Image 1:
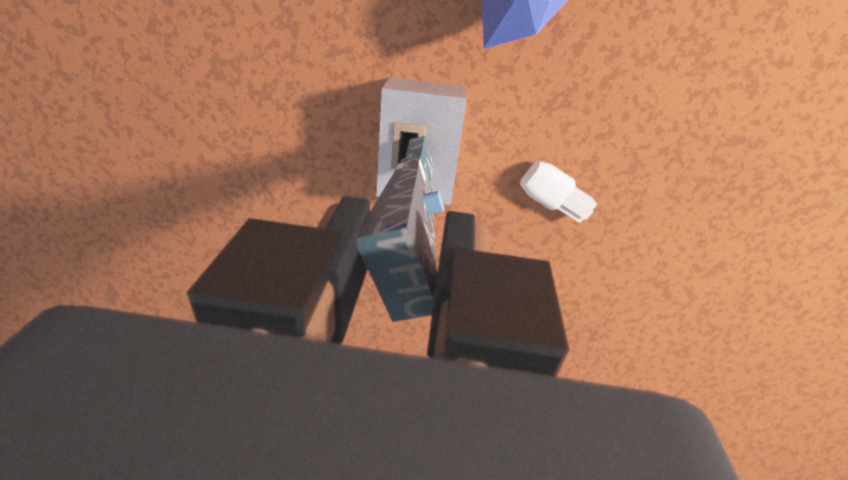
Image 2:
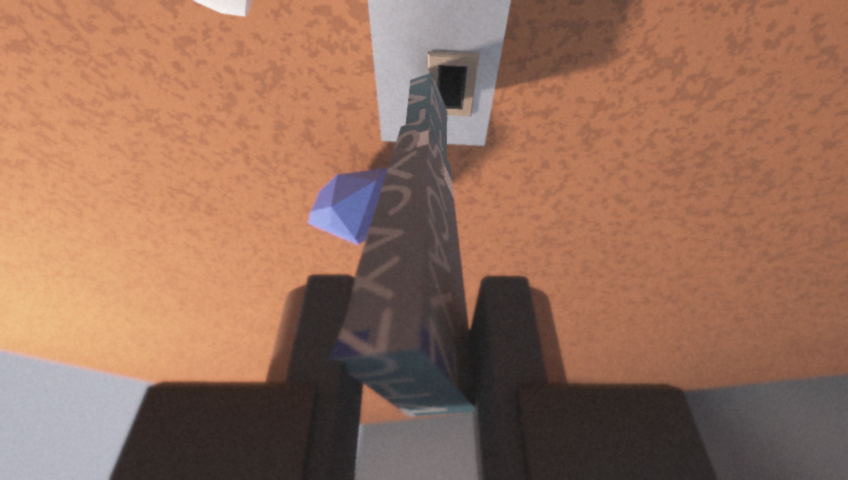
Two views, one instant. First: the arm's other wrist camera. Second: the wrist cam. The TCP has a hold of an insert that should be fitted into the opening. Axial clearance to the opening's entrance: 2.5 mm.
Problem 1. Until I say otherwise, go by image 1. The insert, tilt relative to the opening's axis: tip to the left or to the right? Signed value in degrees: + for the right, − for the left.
0
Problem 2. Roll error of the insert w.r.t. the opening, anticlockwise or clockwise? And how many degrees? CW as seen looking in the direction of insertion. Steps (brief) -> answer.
Across its tip, its midline runs from [415, 152] to [428, 149]
Matched to the opening, that would run from [414, 150] to [429, 152]
So it's rolled about 22° anticlockwise
Answer: Anticlockwise, 22°
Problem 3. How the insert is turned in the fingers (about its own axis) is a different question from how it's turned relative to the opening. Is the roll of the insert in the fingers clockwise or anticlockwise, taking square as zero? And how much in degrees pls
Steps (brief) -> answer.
Across its tip, its midline runs from [415, 152] to [428, 149]
Square in the fingers, that would run from [414, 150] to [429, 152]
So it's rolled about 22° anticlockwise
Answer: Anticlockwise, 22°
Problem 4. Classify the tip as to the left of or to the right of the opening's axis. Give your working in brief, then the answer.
Tip at [421, 151], opening at [407, 148]
Gap along the axis ≈ 2.5 mm
Pushed straight in, it lands at [422, 149]
Its miss has a component of 14.1 px to the right
Scale that way ≈ 2.53 px/mm
Offset = 14.1 / 2.53 = 5.6 mm
Answer: Right
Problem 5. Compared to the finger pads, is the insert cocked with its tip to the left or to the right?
Left
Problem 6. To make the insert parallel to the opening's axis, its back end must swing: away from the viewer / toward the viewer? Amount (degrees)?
Toward, 5°
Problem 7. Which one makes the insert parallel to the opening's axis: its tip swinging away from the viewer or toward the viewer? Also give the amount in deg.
Away, 5°
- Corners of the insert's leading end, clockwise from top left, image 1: [410, 139], [424, 135], [432, 162], [419, 165]
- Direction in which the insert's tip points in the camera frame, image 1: [0.07, -0.57, 0.82]
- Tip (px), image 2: [429, 94]
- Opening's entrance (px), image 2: [451, 88]
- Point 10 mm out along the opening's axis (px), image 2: [450, 113]
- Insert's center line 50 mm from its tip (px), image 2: [421, 245]
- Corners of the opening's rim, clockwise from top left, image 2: [440, 67], [465, 68], [460, 107], [438, 106]
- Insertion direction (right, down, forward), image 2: [0.05, -0.84, 0.55]
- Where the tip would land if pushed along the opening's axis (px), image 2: [429, 88]
